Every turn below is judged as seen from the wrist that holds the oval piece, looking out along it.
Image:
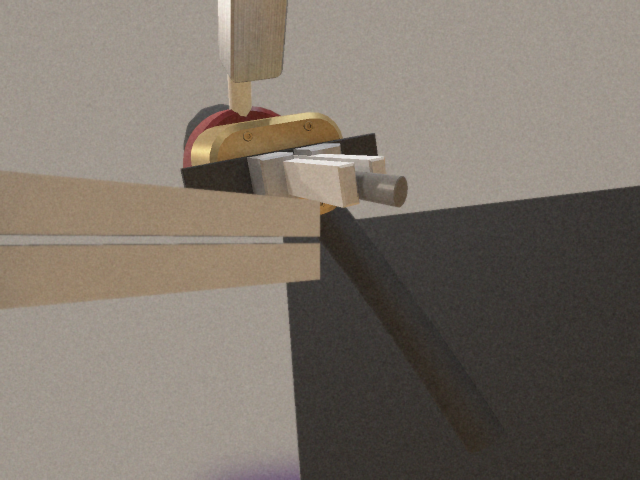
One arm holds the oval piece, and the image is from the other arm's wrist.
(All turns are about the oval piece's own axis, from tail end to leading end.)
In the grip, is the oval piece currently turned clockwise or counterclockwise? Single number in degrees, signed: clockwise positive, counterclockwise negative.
-16.2
